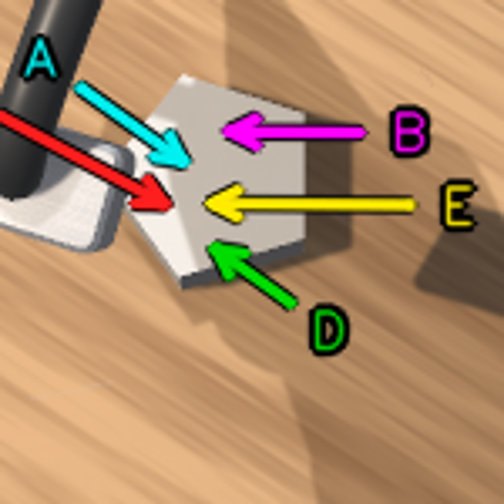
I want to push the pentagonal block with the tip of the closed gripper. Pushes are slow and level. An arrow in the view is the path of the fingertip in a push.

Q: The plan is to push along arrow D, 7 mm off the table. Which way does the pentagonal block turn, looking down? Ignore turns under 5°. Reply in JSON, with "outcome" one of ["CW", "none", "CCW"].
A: {"outcome": "CW"}
